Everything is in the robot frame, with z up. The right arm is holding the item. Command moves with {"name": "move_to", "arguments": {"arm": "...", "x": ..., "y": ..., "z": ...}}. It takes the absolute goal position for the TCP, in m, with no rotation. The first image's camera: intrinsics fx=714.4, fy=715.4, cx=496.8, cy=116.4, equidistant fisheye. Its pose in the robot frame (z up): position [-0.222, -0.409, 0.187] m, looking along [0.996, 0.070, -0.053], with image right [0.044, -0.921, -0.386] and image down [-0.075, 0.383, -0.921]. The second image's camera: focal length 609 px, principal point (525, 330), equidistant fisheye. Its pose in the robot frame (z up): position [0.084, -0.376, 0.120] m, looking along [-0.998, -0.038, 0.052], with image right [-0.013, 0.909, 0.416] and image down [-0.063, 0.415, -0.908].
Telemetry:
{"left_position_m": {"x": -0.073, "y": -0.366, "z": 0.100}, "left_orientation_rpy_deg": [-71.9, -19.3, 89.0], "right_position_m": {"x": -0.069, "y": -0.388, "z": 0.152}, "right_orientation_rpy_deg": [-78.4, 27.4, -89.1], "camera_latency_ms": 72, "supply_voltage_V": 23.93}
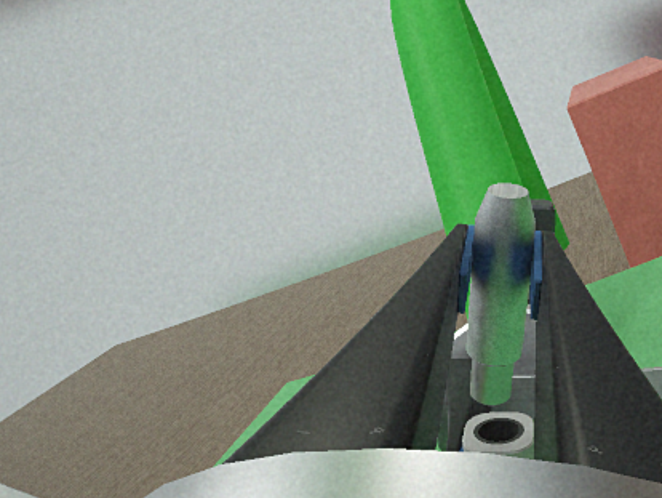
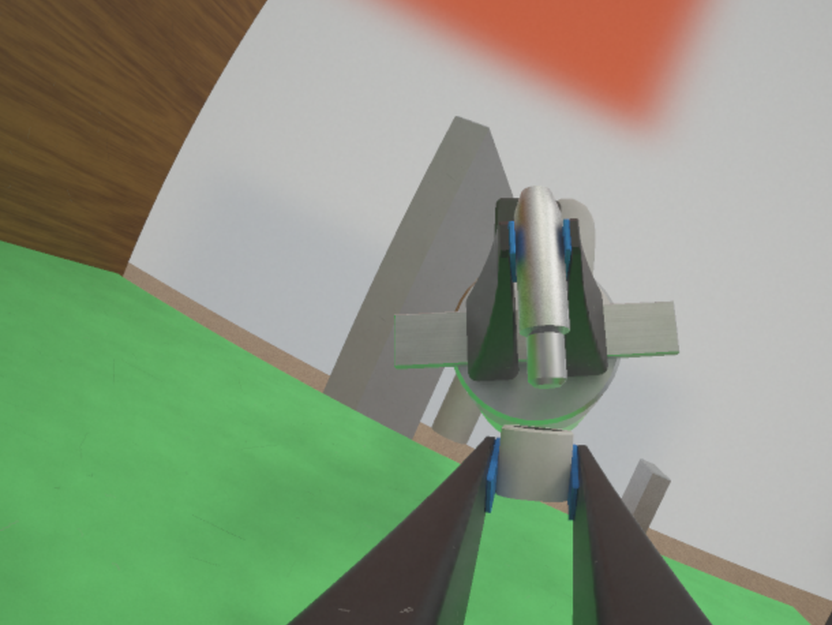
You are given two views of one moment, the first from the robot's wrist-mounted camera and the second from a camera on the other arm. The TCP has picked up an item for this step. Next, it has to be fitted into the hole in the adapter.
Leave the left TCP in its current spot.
{"name": "move_to", "arguments": {"arm": "left", "x": -0.073, "y": -0.366, "z": 0.100}}
